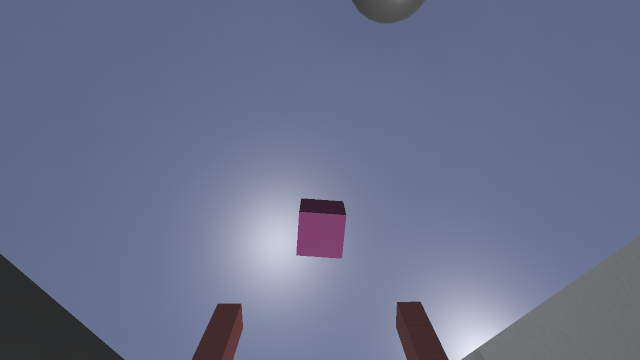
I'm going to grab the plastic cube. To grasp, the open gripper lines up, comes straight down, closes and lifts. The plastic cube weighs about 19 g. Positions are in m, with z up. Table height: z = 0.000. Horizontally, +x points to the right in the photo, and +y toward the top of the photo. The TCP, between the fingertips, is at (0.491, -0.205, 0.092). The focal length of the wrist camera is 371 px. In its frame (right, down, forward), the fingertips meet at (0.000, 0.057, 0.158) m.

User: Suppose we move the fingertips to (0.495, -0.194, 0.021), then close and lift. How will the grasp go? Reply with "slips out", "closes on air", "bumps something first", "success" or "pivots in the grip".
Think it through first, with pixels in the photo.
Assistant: Open fingertips: (272, 228) and (379, 228)
Their height above the table: 0.021 m
Way in: clear.
The fingers overlap it by 0.006 m from their tips.
Width at the pads: 0.027 m
Once gripped, the pads press on it head-on.
Weight: about 19 g
Center of mass: (320, 227), 0.002 m horizontally from the middle of where it's gripped
The pads can hold that.
Answer: success

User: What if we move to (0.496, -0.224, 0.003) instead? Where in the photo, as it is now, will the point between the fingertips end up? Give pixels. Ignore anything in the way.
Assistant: (327, 260)

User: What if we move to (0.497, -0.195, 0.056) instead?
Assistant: (330, 254)
